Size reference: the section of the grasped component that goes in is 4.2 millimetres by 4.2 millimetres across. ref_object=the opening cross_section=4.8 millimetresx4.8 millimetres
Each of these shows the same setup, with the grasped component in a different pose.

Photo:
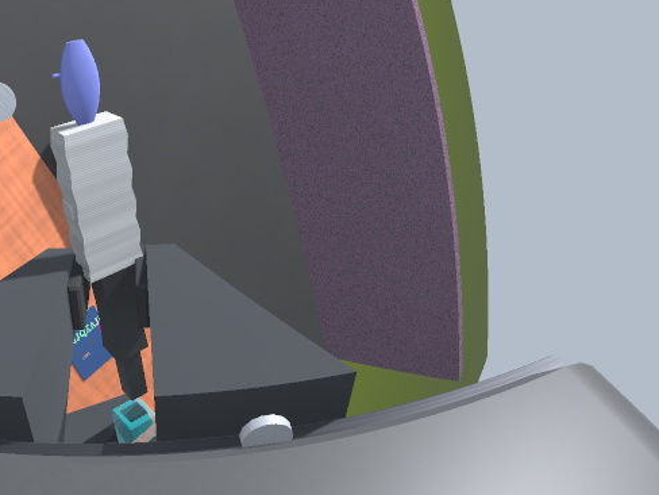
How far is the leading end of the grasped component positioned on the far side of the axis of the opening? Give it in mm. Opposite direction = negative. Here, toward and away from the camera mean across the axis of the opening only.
-1
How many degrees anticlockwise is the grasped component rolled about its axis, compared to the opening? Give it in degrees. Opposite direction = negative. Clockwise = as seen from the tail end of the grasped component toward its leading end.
-3
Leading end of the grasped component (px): [134, 391]

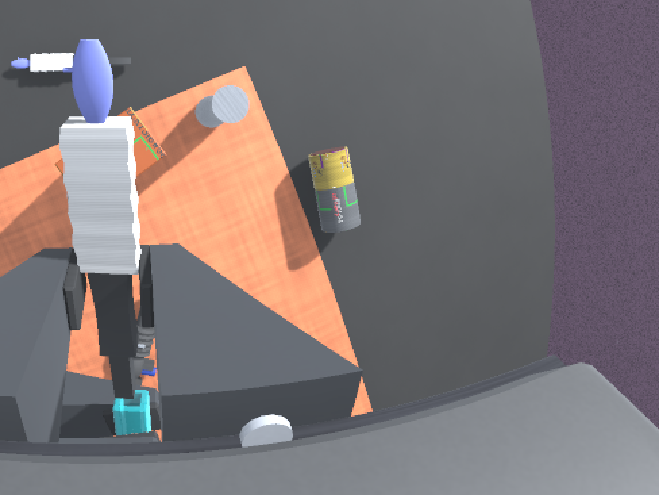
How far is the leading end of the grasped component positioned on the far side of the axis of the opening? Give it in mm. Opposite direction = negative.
-5
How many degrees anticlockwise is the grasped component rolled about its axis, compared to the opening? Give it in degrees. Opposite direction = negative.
-1
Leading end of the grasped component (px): [125, 392]

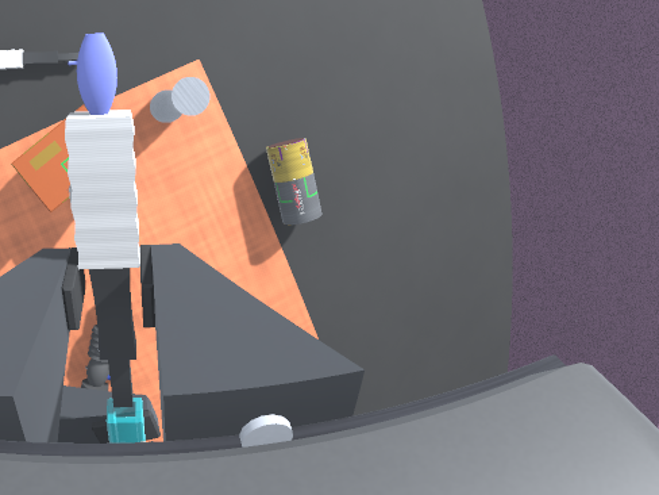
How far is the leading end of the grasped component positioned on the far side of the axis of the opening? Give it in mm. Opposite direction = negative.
0
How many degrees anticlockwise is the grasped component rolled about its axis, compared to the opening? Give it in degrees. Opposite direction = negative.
0
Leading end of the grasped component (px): [123, 401]

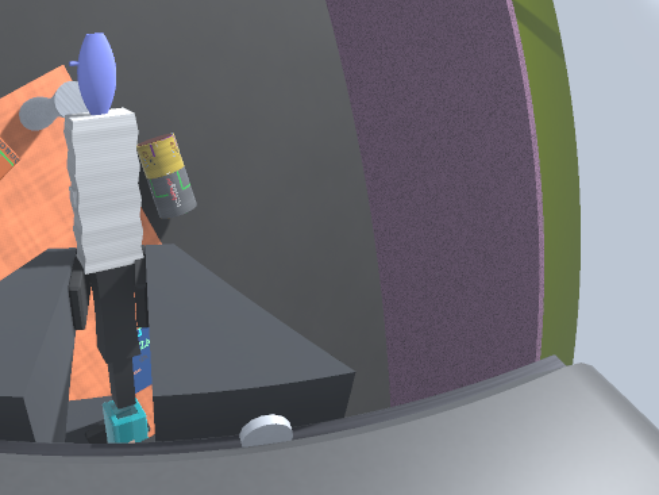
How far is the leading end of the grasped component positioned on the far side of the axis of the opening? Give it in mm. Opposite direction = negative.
0
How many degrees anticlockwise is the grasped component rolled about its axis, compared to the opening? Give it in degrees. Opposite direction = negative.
0
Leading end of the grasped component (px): [123, 401]
